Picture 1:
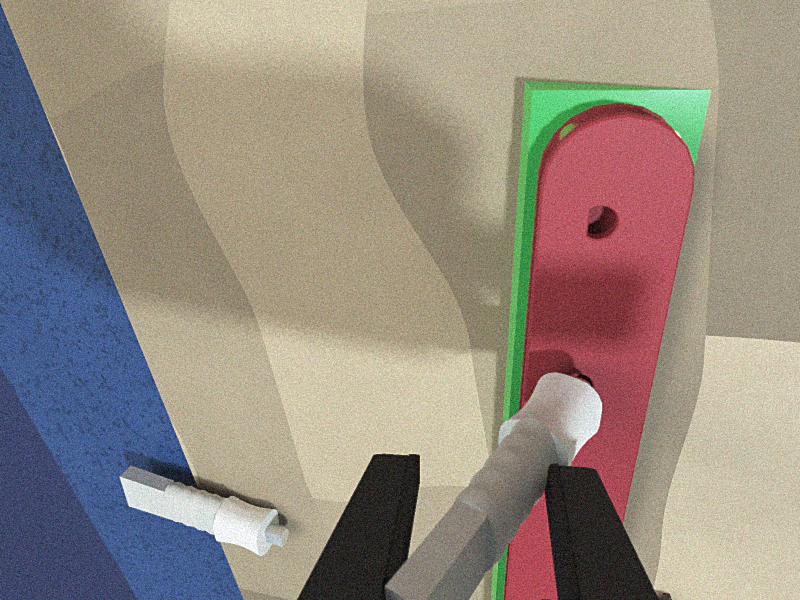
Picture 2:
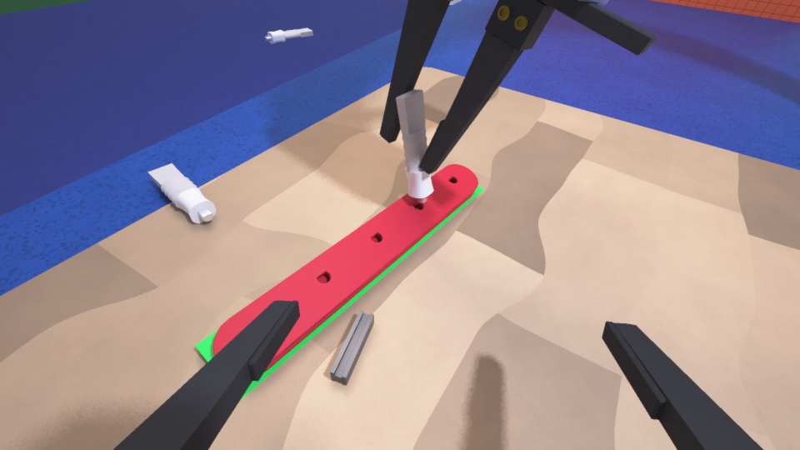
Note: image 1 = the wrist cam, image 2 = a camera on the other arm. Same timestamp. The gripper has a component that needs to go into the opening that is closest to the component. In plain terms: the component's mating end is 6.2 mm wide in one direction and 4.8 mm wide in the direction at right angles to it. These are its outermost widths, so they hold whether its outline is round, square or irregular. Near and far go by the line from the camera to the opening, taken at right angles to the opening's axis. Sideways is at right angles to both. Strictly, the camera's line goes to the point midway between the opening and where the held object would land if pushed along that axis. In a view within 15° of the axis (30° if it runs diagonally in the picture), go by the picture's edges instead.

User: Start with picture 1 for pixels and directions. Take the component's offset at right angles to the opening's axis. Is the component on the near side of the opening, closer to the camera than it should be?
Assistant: Yes
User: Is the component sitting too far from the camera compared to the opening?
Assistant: No
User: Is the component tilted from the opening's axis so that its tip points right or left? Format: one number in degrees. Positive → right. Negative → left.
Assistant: +28
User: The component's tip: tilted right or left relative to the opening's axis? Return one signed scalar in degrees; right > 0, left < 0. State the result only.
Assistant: +28
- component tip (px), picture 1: (579, 389)
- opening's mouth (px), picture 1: (577, 387)
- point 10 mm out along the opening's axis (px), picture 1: (583, 418)
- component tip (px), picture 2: (421, 200)
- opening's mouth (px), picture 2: (418, 205)
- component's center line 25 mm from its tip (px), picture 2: (417, 162)
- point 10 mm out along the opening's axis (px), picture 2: (423, 194)
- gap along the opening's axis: 3.2 mm
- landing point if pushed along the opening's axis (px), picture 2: (420, 203)
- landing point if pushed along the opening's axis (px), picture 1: (577, 379)
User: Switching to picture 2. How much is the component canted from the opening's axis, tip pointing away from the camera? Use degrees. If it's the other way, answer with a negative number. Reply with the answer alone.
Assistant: -11
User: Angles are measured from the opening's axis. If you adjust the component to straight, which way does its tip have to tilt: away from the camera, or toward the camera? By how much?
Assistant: Away from the camera, 11 degrees
